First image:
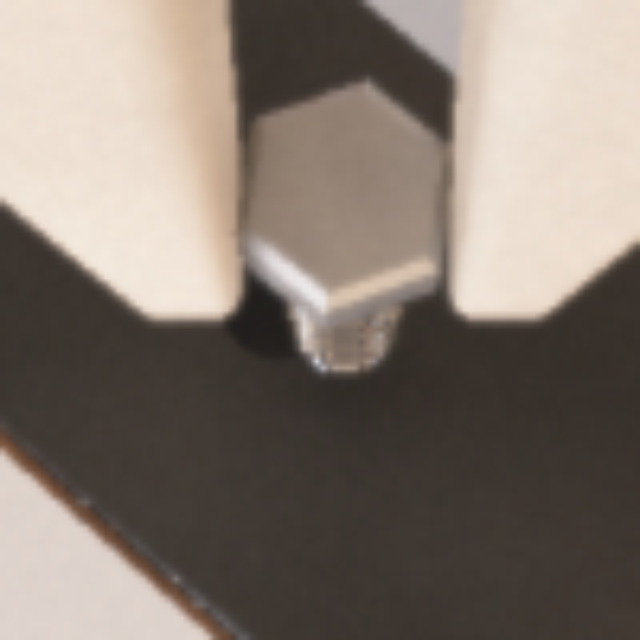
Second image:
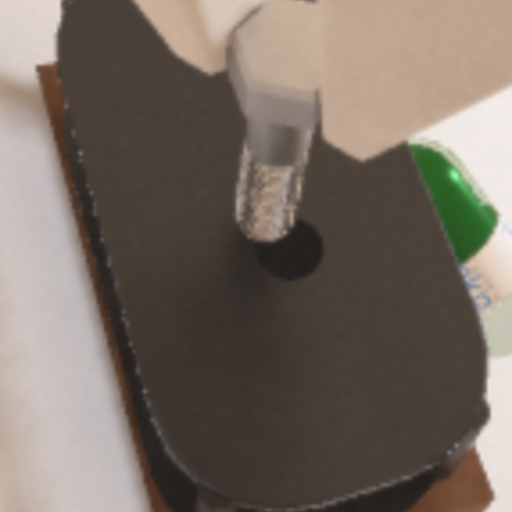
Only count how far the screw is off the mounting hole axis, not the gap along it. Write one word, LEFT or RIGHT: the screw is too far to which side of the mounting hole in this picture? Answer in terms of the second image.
LEFT

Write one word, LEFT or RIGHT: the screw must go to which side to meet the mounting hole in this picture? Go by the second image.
RIGHT

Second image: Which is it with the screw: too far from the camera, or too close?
Too far from the camera, 3 mm.

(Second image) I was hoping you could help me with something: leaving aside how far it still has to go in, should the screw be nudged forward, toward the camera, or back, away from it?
forward
